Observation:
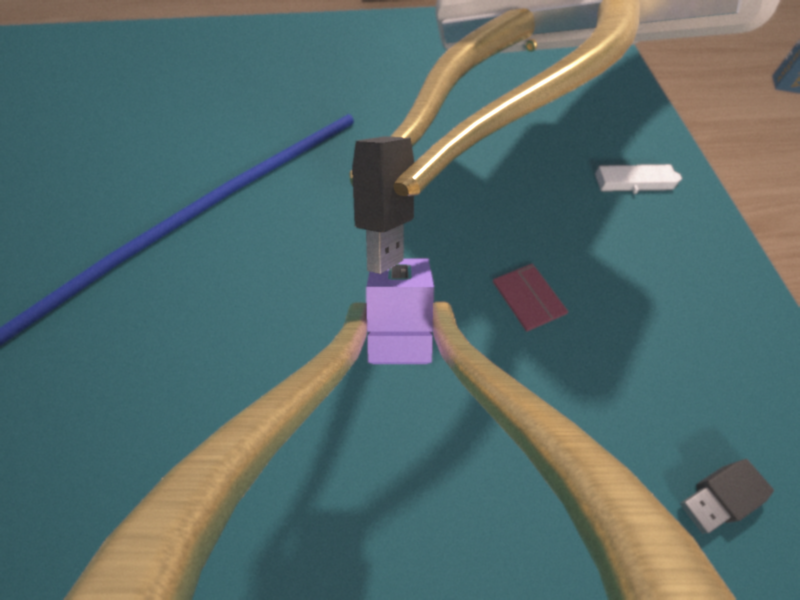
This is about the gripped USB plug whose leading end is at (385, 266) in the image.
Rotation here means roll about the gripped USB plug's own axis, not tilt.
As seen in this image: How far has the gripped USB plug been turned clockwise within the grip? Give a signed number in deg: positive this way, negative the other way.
-7
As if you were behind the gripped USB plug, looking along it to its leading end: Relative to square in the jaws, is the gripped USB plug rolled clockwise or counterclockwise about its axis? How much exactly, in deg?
7 degrees counterclockwise
